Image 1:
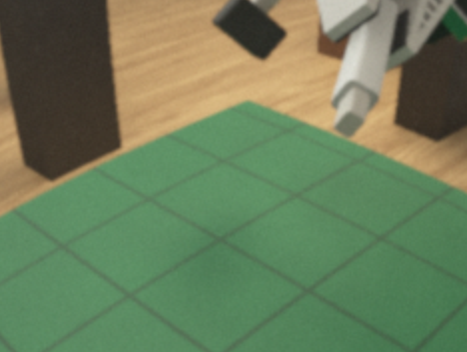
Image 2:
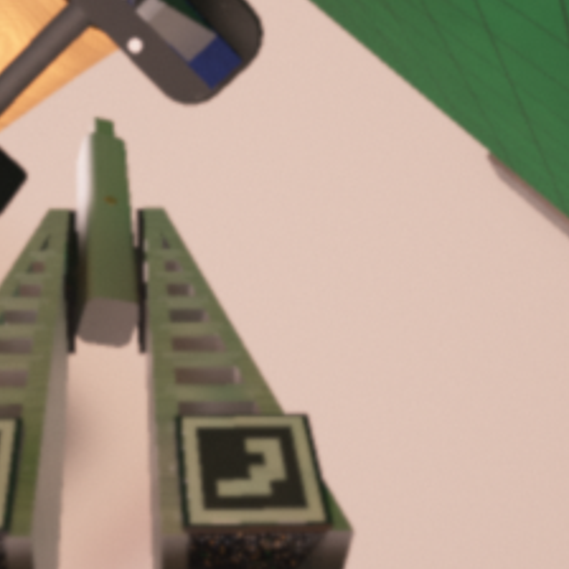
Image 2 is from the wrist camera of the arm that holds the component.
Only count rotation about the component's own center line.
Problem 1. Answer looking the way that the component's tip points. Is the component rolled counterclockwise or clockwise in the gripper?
clockwise
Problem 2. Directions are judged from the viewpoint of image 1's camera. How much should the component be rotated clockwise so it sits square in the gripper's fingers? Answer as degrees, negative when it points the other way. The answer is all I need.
15
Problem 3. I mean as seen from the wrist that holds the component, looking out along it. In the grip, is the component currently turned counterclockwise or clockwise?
clockwise
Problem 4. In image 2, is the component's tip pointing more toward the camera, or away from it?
away
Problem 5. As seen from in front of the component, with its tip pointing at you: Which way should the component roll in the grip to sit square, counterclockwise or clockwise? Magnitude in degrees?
15° clockwise
